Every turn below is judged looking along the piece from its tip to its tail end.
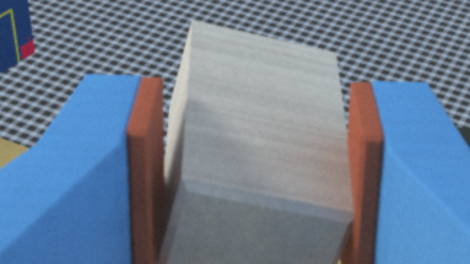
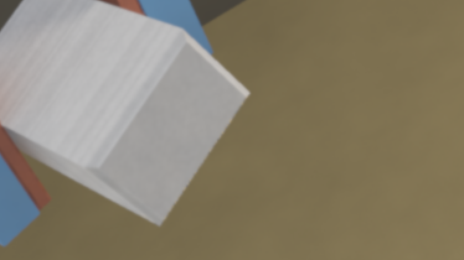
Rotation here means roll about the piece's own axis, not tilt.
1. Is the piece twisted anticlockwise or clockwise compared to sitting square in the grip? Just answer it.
anticlockwise
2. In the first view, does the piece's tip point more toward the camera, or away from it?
away
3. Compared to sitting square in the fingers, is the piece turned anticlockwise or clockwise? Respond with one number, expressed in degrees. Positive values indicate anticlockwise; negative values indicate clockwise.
+14
